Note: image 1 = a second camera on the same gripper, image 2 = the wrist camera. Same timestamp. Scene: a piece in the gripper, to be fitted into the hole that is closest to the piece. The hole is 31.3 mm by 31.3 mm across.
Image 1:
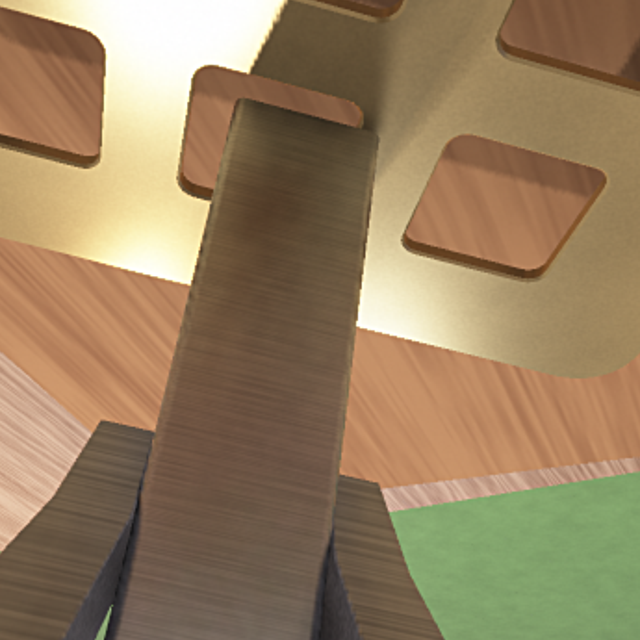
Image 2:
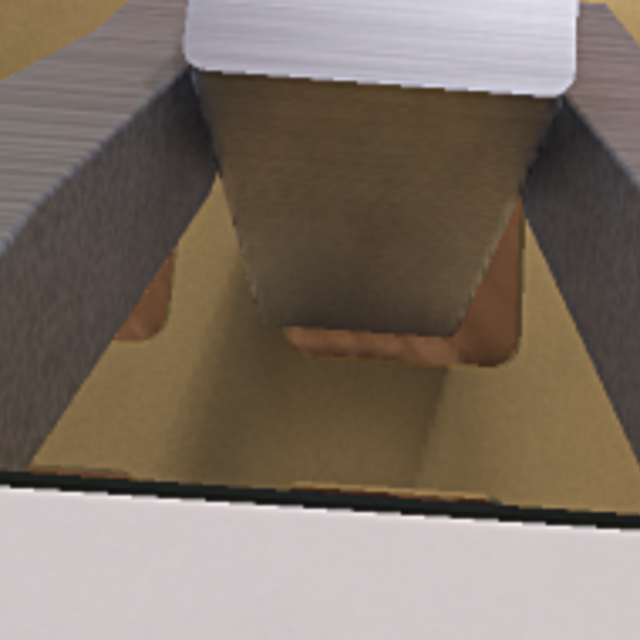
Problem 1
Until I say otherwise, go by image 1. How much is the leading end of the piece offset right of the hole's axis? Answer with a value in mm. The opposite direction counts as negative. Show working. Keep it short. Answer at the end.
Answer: Tip at (292, 171), hole at (265, 152)
Gap along the axis ≈ 1.8 mm
Pushed straight in, it lands at (294, 165)
Its miss has a component of 31.0 px right
Scale that way ≈ 5.12 px/mm
Offset = 31.0 / 5.12 = 6.1 mm
Final answer: +6.1

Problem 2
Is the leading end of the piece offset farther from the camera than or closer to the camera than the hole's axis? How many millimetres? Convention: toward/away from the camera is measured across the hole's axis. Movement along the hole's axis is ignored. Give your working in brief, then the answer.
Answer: Tip at (292, 171), hole at (265, 152)
Gap along the axis ≈ 1.8 mm
Pushed straight in, it lands at (294, 165)
Its miss has a component of 6.1 px farther from the camera
Scale that way ≈ 4.05 px/mm
Offset = 6.1 / 4.05 = 1.5 mm
Final answer: Farther, 1.5 mm

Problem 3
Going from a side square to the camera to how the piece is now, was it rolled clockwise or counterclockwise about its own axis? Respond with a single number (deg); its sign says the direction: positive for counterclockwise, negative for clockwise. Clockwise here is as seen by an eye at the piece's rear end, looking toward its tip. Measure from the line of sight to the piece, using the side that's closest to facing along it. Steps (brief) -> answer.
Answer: Across its tip, its midline runs from (224, 153) to (360, 188)
Square to the camera, that would run from (223, 157) to (361, 184)
So it's rolled about 5° clockwise
Final answer: -5

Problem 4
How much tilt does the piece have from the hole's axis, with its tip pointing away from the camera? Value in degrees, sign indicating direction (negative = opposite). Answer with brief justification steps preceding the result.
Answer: If it were straight, the piece would be seen about 42° from end-on
It's seen about 42° from end-on
Its rear end leans 42 - 42 = 0°
Final answer: 0

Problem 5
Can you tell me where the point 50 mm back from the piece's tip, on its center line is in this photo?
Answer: (254, 377)

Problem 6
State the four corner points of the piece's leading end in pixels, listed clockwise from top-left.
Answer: (236, 95), (381, 134), (341, 236), (213, 204)

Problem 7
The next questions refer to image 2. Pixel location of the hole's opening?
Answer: (408, 244)

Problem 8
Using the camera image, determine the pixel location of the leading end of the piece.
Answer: (366, 230)

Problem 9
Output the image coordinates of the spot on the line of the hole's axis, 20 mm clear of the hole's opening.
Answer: (416, 215)

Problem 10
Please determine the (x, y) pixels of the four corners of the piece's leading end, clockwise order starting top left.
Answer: (277, 126), (470, 140), (459, 338), (256, 324)

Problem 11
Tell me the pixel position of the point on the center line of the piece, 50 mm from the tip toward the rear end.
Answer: (373, 140)

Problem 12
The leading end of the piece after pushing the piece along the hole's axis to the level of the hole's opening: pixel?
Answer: (365, 232)

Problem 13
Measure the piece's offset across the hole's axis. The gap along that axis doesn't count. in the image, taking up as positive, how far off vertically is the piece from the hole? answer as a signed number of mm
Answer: +1.6 mm
